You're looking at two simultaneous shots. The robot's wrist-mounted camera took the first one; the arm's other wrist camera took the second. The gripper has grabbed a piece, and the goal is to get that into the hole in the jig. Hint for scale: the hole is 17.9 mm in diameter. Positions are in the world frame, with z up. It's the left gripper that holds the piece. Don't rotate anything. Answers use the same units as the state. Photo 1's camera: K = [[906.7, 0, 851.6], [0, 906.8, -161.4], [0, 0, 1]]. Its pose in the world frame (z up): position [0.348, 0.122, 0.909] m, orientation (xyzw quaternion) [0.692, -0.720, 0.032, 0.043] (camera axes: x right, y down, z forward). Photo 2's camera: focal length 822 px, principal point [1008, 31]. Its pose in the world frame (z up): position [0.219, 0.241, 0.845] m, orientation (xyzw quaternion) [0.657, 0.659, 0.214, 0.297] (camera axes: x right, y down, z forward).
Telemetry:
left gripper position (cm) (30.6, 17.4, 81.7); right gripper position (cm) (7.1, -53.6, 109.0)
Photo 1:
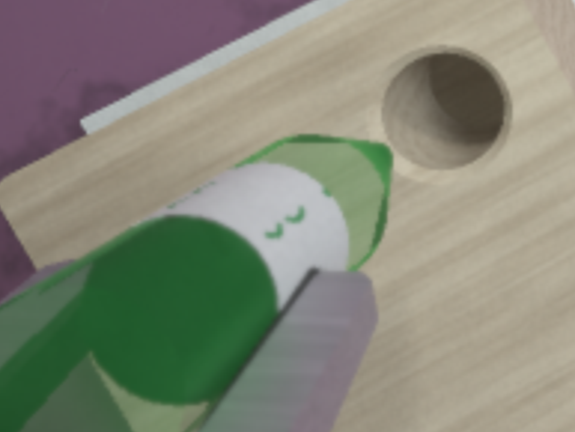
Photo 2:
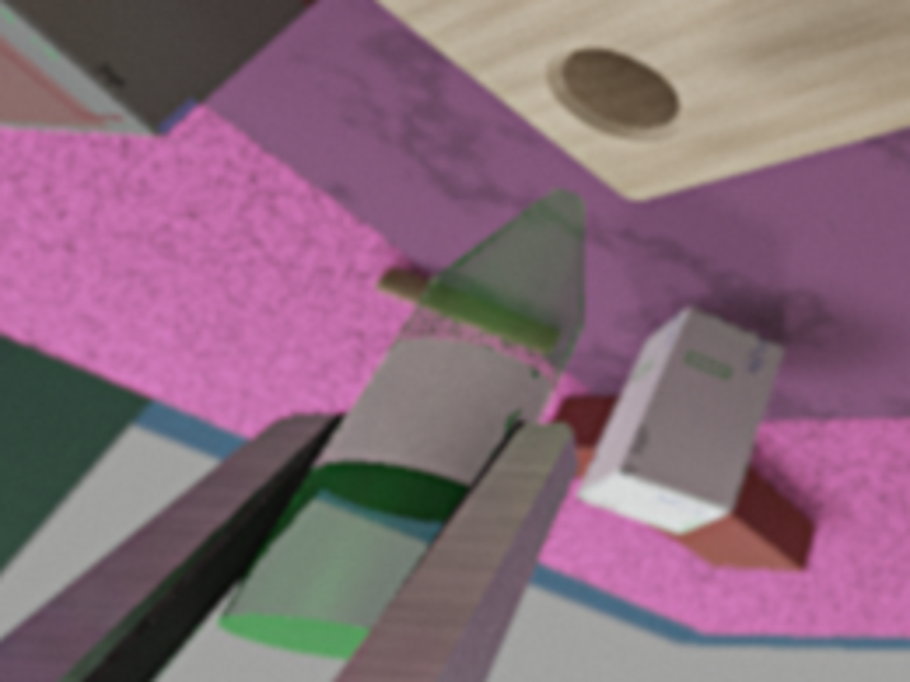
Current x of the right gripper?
7.1 cm

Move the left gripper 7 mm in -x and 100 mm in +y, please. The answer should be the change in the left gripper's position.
(-0.7, 10.0, 0.0)

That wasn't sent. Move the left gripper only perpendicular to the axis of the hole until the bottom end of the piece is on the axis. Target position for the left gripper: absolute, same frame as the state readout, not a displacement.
(30.6, 17.2, 81.7)
